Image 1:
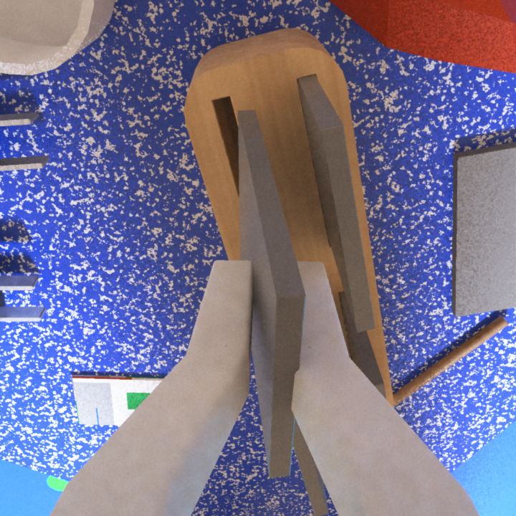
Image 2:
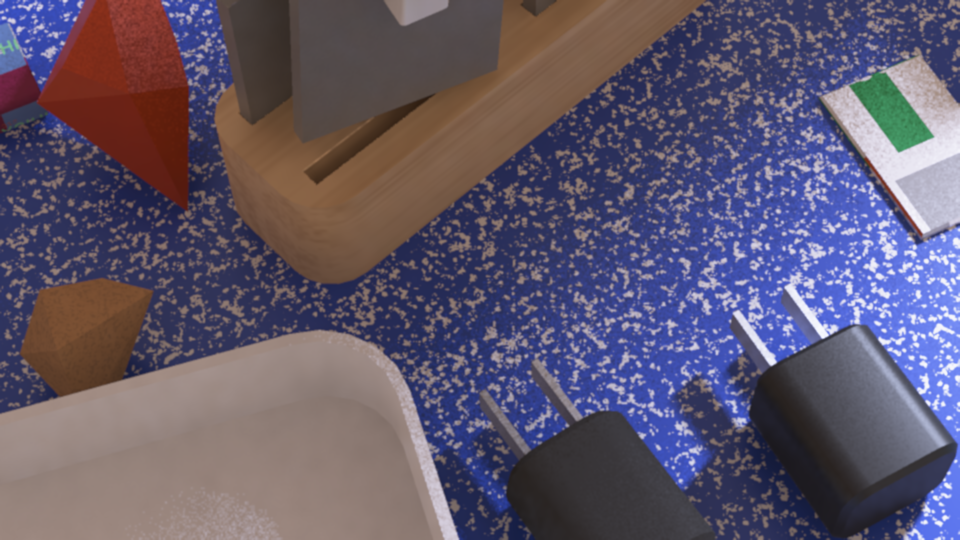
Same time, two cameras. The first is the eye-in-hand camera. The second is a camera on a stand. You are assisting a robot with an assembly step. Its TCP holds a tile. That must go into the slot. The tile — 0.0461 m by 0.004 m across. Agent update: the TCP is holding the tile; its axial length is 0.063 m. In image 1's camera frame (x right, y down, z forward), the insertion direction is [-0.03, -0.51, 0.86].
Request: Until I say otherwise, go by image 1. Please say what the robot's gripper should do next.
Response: Swing the tile's tail end 4° left and 7° to the near side, pivoting on its leading end. Turn it 13° counterclockwise, as seen from its tail end. Move the tile 1.3 mm to the near side. Then push it straight in.
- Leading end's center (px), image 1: (247, 196)
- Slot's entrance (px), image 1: (245, 186)
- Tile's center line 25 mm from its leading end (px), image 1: (258, 256)
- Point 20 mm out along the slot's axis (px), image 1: (246, 221)
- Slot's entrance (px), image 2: (393, 113)
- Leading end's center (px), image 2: (397, 100)
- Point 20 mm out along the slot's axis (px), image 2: (388, 54)
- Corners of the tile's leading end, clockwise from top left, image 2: (293, 131), (487, 58), (497, 70), (302, 144)
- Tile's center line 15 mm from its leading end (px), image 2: (399, 48)
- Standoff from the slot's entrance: 3.2 mm
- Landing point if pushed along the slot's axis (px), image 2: (398, 109)
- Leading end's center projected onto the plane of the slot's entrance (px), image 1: (246, 191)
